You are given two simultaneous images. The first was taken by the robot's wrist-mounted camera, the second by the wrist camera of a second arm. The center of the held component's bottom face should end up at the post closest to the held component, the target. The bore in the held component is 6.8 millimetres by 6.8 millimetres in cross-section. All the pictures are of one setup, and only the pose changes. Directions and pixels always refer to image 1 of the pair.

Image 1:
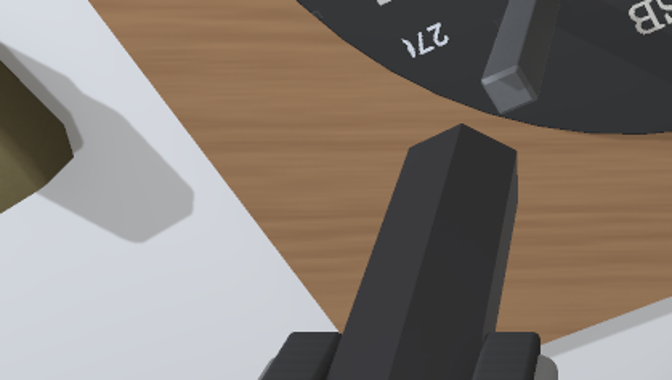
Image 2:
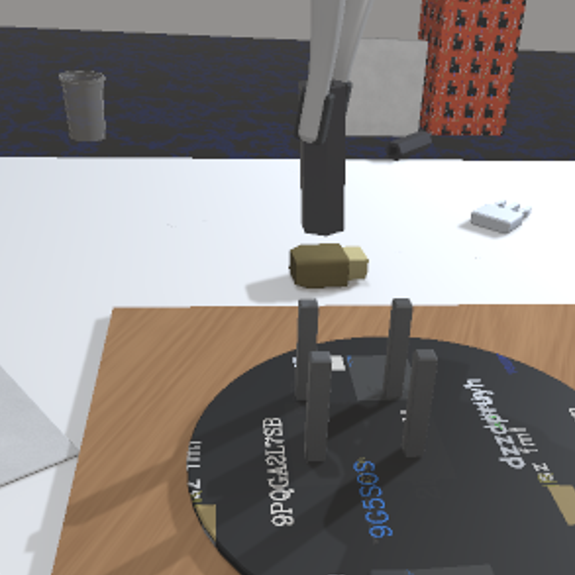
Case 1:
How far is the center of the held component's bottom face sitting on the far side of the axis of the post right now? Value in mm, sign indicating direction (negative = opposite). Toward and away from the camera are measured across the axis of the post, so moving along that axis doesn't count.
-2

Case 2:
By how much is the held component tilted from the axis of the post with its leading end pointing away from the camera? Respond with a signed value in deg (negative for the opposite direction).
-2

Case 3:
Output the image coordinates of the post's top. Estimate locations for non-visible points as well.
(508, 92)

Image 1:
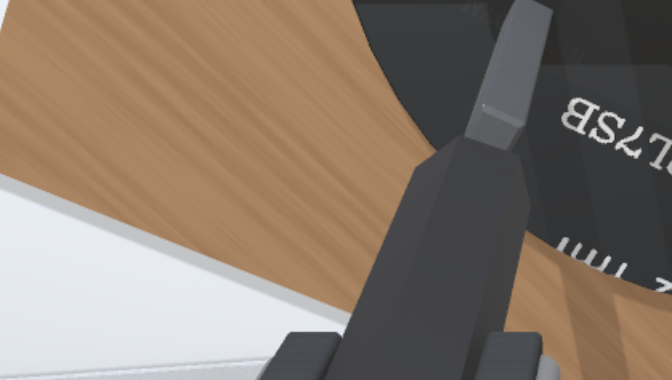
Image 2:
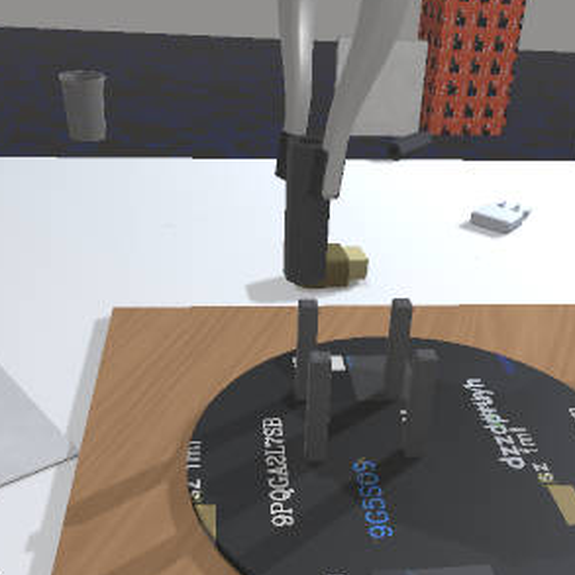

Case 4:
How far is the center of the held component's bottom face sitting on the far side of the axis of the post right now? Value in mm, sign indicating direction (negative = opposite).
2

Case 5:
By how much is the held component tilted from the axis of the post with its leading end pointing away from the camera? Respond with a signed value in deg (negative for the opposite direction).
0

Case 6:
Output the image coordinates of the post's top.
(493, 134)

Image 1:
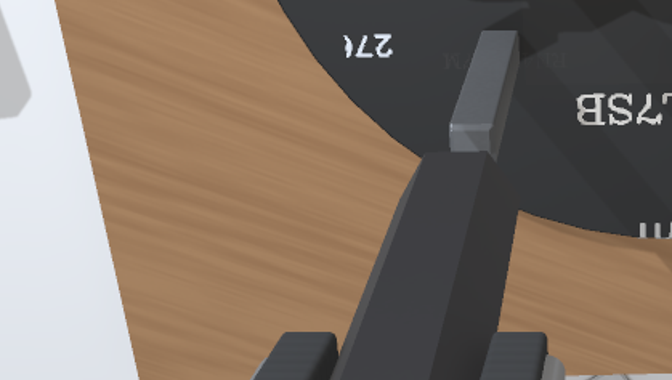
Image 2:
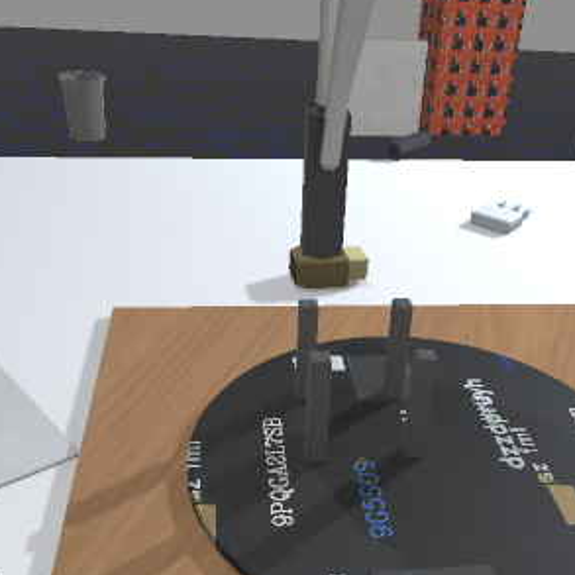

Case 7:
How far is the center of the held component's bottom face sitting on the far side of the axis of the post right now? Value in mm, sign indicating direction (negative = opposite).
-3

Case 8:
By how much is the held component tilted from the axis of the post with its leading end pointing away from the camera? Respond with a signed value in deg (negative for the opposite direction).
0

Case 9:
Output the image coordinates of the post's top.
(472, 146)

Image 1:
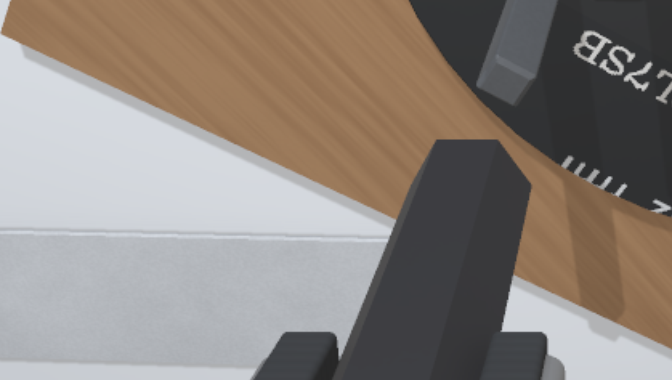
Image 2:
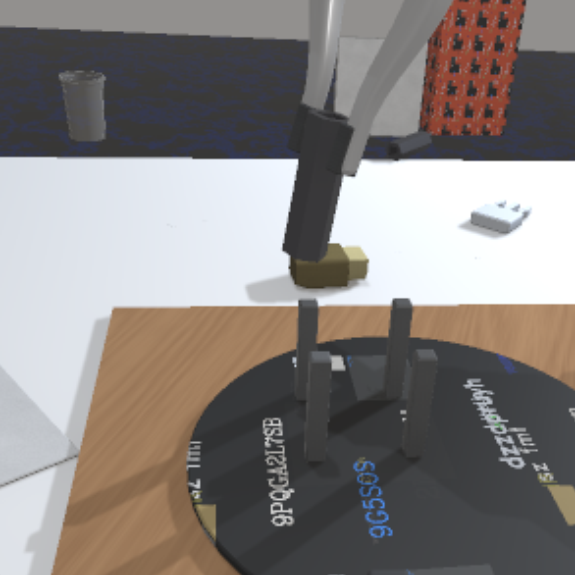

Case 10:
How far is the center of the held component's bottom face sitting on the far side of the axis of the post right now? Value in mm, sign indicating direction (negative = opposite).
2

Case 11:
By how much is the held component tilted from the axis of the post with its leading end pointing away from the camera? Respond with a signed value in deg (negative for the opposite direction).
9

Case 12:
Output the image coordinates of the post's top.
(505, 84)
